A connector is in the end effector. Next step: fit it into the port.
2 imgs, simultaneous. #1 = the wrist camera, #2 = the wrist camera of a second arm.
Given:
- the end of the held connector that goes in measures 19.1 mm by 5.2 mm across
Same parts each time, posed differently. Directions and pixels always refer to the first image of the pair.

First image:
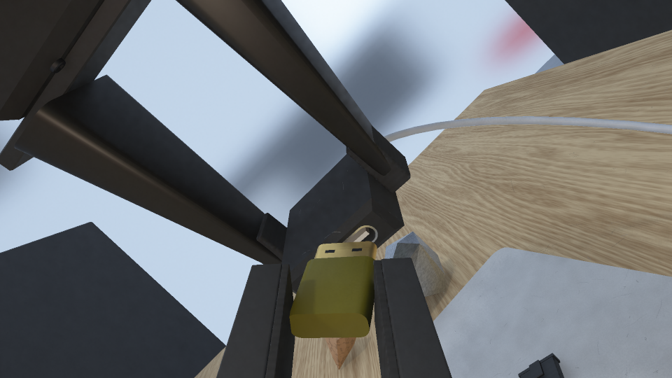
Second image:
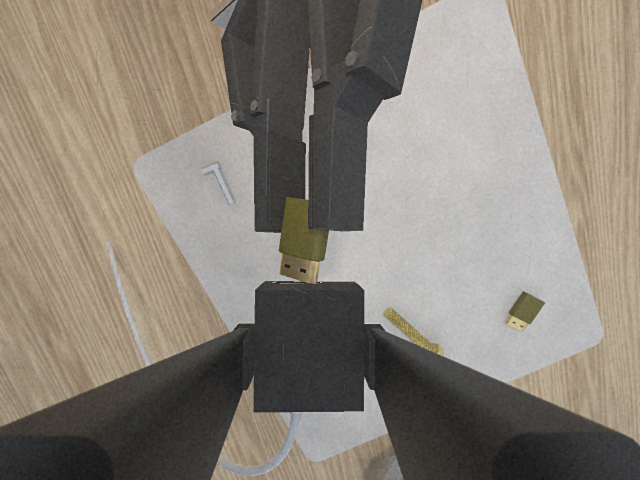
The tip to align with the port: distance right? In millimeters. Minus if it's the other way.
1.2
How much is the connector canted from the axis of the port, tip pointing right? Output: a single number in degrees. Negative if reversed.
10
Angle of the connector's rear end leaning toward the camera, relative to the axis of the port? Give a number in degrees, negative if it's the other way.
-1
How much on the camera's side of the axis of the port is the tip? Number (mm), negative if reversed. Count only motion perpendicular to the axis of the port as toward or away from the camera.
1.3
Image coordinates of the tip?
(347, 248)
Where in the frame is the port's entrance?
(350, 248)
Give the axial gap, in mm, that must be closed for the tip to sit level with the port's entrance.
1.8 mm

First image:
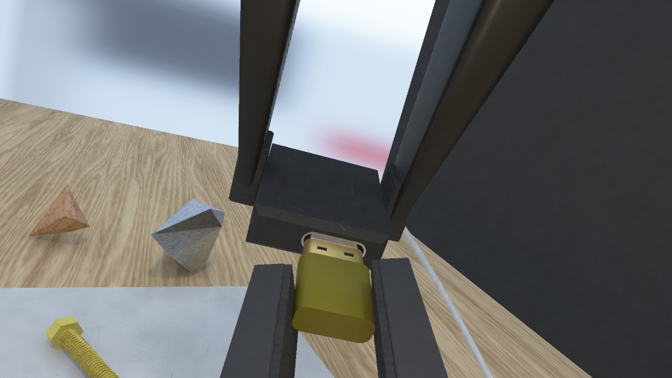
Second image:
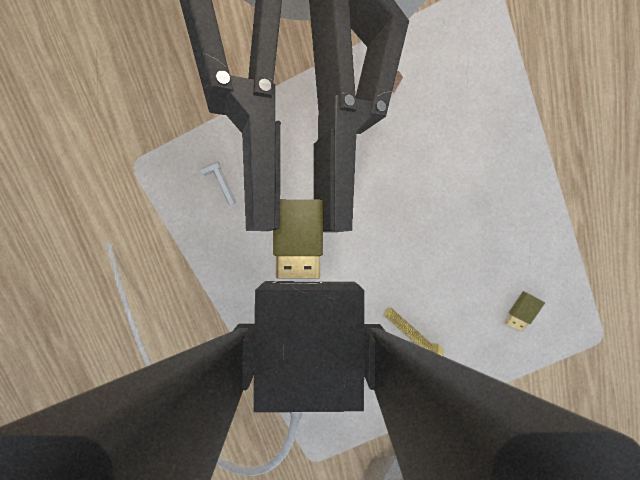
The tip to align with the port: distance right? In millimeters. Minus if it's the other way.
0.2
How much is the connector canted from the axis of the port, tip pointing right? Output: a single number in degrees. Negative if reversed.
0
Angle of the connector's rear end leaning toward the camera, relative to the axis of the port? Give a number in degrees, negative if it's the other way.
0
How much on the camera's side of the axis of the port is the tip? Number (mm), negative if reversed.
0.0
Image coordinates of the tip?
(333, 249)
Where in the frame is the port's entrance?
(333, 246)
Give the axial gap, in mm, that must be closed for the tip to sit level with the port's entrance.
1.9 mm

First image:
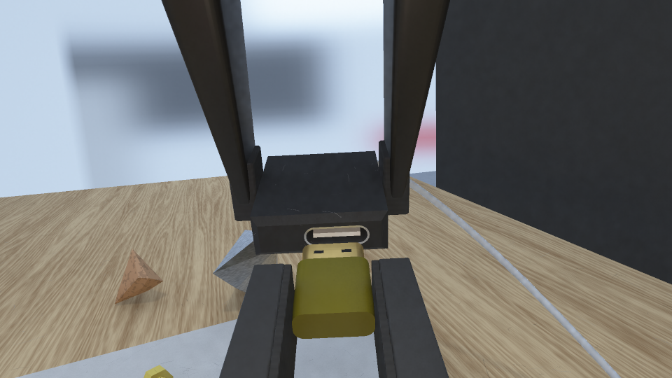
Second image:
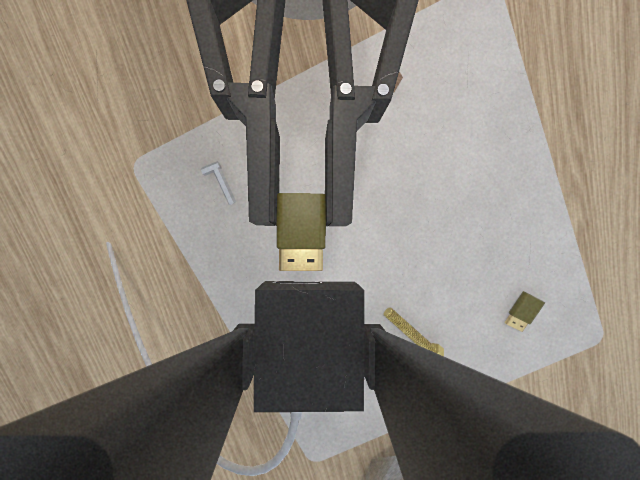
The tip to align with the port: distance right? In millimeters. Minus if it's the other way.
1.3
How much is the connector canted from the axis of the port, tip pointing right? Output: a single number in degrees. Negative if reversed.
0
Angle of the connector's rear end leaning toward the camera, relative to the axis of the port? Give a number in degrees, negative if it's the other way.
0
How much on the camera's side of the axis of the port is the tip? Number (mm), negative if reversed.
-2.0
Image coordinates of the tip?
(333, 249)
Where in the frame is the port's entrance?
(336, 235)
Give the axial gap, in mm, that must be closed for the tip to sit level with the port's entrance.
4.8 mm

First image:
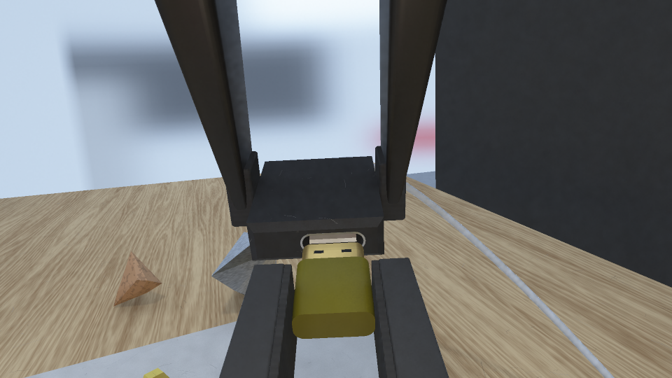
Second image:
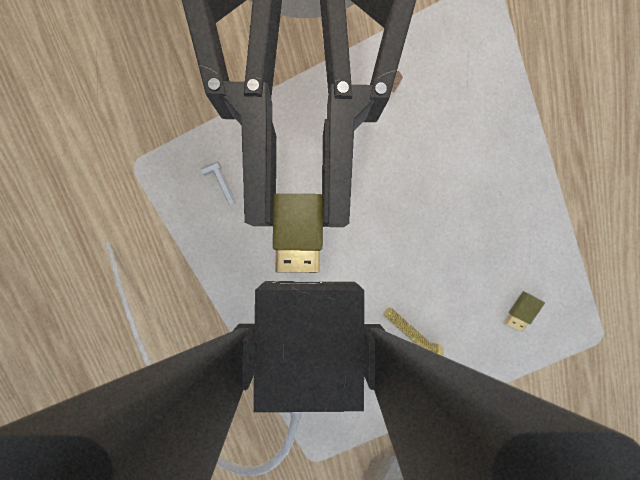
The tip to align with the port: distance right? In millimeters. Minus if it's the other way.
0.0
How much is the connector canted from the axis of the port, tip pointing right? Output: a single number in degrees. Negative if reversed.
0
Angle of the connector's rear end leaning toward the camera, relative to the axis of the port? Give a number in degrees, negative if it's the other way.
0
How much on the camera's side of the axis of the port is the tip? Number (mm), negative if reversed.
0.0
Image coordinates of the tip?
(333, 249)
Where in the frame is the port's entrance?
(332, 242)
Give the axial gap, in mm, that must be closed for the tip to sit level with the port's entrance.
4.3 mm

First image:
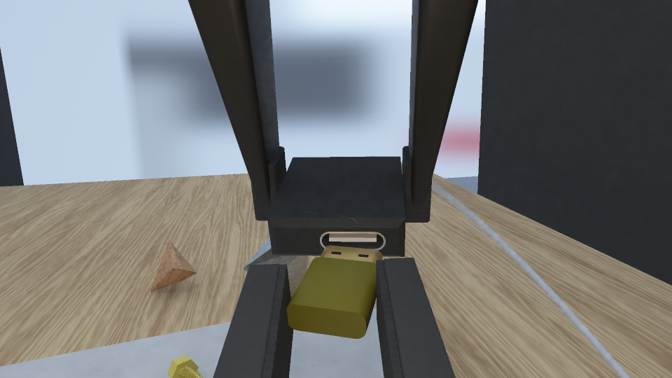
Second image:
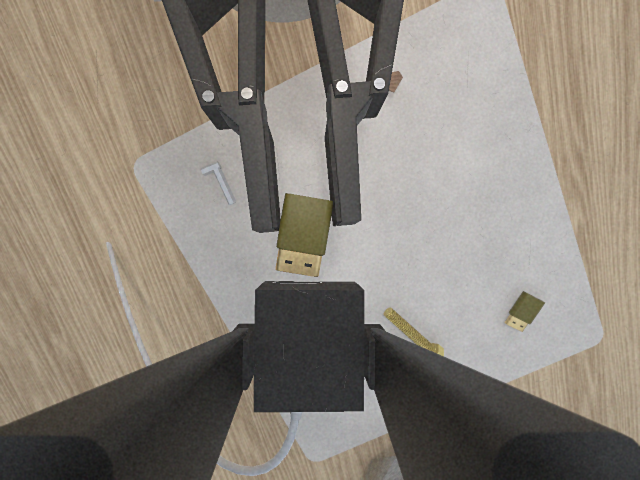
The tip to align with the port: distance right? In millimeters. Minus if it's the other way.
-0.6
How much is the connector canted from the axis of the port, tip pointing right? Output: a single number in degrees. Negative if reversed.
9
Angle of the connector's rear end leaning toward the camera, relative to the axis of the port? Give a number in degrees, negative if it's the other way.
3
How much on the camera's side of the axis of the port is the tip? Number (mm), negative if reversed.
-2.3
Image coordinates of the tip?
(353, 254)
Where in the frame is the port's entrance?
(352, 241)
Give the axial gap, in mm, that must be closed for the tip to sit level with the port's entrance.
3.8 mm
